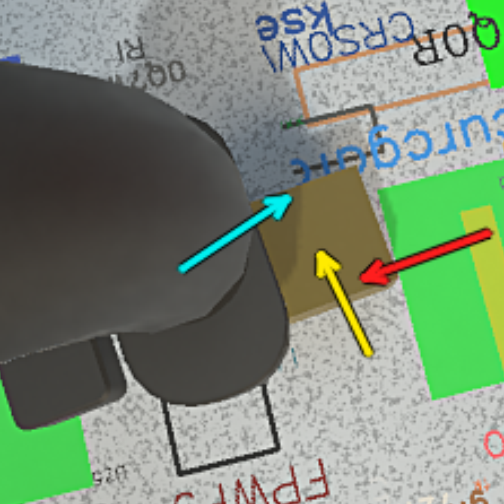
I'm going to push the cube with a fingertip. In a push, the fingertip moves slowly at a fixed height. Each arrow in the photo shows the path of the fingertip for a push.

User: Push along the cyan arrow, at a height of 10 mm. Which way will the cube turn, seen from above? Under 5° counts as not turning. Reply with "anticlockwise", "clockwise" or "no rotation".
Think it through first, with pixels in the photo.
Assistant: The push goes from [182, 268] to [286, 198].
In the photo, it goes mostly right.
The center of mass is at [320, 248]. Projected to the push's height, it's at [319, 252].
The push's line passes above the center of mass.
Pushing right, above the center of mass, turns it clockwise.
Answer: clockwise
